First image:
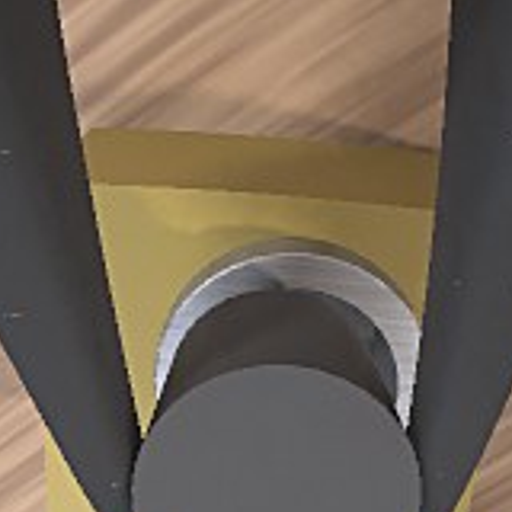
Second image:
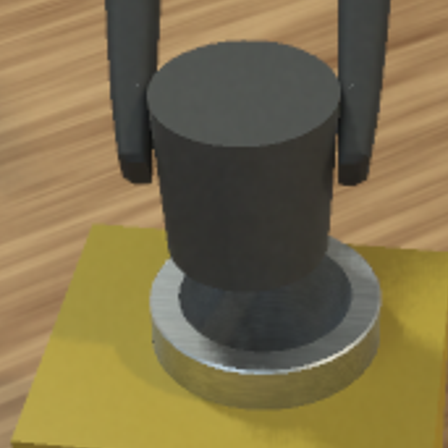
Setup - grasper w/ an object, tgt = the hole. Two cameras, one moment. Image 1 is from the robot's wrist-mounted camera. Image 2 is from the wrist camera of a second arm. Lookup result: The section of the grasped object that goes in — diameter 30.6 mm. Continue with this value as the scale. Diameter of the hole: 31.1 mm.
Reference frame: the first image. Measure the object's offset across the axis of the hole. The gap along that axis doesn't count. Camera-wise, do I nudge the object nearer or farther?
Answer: farther
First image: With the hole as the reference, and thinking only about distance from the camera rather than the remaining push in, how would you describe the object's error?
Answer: Closer to the camera than the target
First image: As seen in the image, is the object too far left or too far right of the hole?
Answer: Too far left
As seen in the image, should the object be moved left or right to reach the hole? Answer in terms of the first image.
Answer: Right
